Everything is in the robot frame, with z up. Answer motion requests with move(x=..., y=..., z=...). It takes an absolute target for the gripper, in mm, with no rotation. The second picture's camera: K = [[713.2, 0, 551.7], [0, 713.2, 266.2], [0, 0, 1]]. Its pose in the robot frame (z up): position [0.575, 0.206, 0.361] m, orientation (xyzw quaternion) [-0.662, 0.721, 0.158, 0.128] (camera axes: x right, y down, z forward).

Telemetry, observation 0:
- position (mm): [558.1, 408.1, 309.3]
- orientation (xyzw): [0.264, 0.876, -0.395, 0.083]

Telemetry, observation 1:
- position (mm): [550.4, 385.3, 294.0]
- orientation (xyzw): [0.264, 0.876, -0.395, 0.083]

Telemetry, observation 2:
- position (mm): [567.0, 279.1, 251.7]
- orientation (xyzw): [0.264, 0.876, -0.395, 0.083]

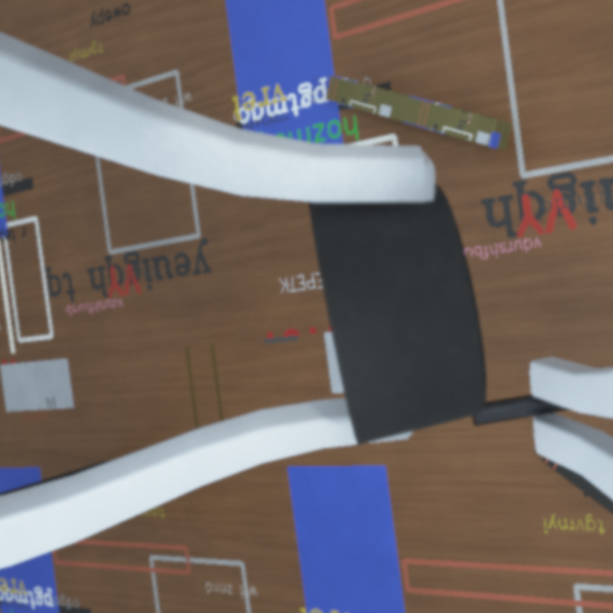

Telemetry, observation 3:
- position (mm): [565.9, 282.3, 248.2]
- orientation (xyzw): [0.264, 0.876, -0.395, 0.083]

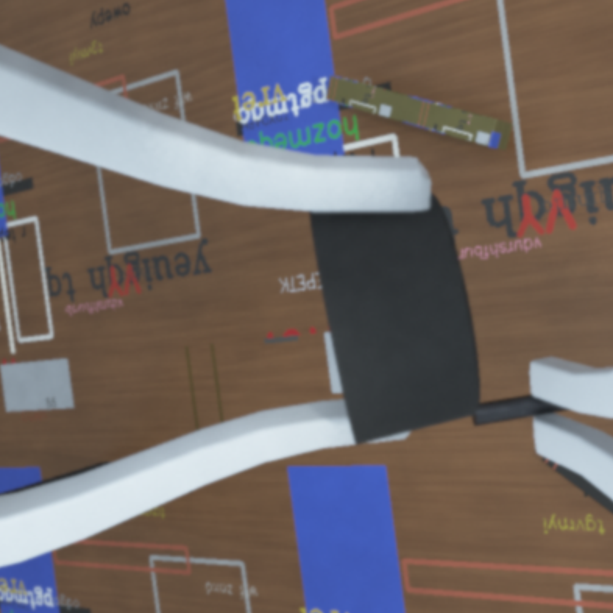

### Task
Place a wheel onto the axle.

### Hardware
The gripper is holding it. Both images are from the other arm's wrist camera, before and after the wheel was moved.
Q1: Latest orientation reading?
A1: [0.264, 0.876, -0.395, 0.083]
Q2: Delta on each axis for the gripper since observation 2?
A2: [-1.1, 3.2, -3.5]
